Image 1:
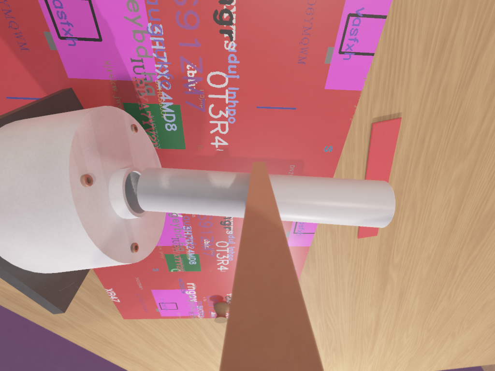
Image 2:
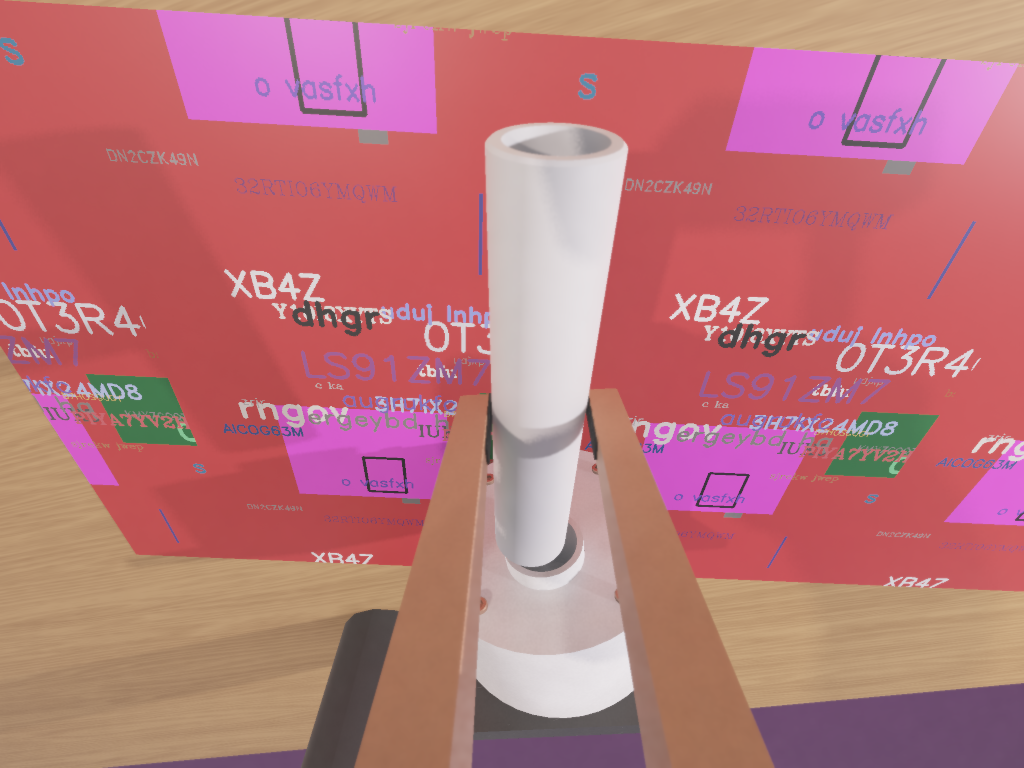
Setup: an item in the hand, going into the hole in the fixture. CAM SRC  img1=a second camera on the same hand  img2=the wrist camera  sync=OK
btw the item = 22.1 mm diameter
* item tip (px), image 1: [149, 188]
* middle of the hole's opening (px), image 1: [138, 192]
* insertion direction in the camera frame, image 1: [-0.99, 0.14, 0.06]
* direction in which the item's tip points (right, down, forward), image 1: [-1.00, -0.06, 0.07]
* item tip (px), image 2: [530, 533]
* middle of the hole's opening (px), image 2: [542, 541]
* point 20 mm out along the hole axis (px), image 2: [535, 500]
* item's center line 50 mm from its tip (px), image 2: [537, 424]
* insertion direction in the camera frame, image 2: [0.14, 0.82, 0.56]
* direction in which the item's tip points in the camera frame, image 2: [-0.01, 0.75, 0.67]
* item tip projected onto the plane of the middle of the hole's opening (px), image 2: [533, 549]
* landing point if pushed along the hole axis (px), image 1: [133, 191]

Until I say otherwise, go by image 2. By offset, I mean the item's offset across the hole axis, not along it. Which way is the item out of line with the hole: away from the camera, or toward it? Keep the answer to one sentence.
It is out of line toward the camera.

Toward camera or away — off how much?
2.6 mm toward the camera.

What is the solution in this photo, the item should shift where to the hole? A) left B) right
B

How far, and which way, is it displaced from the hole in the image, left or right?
3.5 mm left

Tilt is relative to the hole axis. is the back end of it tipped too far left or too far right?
right

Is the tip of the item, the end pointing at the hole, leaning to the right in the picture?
No

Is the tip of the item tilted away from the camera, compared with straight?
Yes

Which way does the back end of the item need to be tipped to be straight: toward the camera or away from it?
The back end needs to be tipped away from the camera.

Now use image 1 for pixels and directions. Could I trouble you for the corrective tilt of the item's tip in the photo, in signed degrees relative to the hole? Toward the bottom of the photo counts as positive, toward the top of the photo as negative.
+11°

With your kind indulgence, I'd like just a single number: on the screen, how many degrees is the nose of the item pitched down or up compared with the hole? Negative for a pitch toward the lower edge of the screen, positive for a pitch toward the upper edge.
+11°
